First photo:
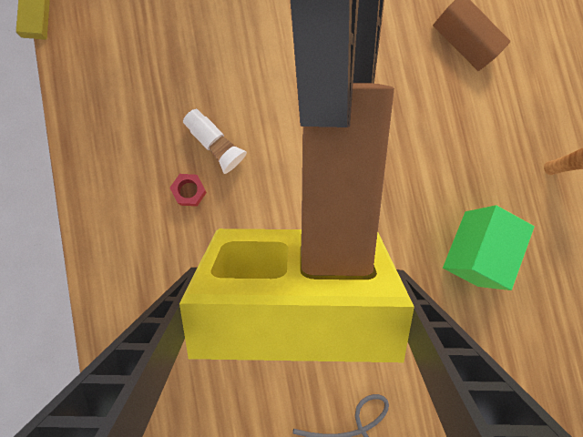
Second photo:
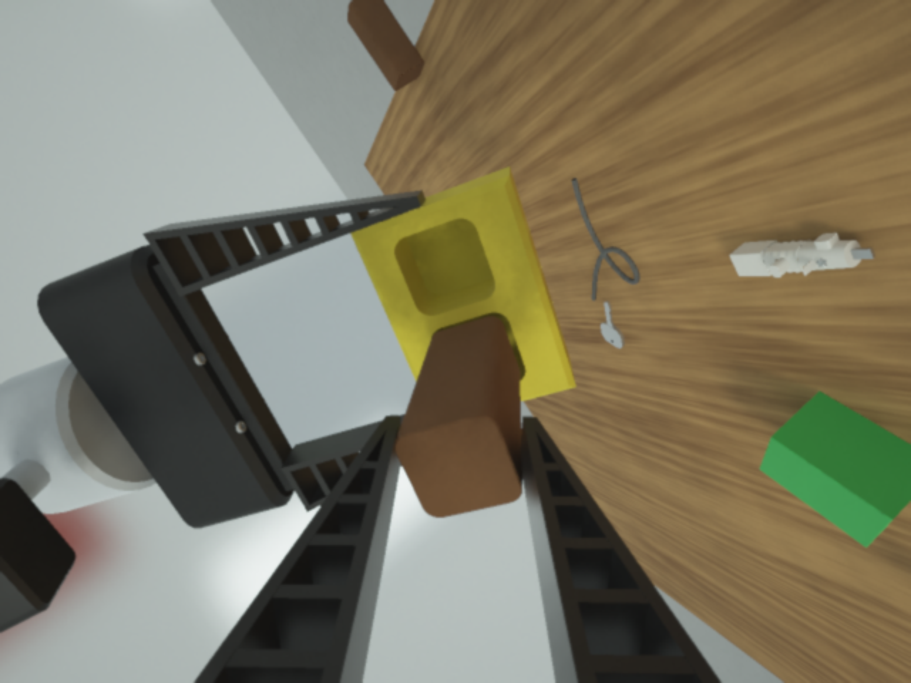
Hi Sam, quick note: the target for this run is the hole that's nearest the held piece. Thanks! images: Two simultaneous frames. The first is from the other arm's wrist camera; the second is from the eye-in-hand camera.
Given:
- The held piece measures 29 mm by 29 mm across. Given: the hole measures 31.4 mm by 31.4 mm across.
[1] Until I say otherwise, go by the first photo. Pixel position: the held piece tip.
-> (334, 257)
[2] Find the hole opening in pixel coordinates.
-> (336, 259)
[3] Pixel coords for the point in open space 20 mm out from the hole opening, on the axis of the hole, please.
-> (338, 217)
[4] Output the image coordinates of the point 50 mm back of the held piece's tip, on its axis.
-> (341, 141)
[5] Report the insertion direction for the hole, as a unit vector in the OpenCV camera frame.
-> [0.00, 0.91, 0.41]
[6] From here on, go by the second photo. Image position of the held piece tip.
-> (475, 357)
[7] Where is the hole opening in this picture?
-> (478, 356)
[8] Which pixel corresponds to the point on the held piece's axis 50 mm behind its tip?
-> (464, 429)
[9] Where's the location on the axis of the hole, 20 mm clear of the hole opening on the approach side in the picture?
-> (475, 380)
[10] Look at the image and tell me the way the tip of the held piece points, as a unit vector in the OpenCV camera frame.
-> [0.10, -0.41, 0.91]
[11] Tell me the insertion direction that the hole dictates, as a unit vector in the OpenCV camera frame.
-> [0.10, -0.41, 0.91]
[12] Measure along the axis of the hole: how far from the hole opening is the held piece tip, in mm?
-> 1.4 mm
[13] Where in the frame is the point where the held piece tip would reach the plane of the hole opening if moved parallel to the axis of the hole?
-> (475, 355)
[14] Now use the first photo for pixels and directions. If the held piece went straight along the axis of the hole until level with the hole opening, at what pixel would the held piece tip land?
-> (334, 260)
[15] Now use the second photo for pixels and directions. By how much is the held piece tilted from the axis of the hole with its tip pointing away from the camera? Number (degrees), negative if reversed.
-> 0
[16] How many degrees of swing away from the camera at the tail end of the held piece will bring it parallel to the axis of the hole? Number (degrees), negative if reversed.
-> 0
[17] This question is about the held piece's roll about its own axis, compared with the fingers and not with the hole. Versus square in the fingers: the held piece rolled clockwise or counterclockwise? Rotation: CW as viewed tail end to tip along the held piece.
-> counterclockwise
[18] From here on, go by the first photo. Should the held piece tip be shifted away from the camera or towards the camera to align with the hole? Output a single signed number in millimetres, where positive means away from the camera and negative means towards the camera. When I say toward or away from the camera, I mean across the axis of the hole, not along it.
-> 1.0
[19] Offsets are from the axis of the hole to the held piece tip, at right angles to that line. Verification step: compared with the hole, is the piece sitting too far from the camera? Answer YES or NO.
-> NO
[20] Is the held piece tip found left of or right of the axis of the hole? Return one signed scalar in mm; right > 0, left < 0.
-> -0.6
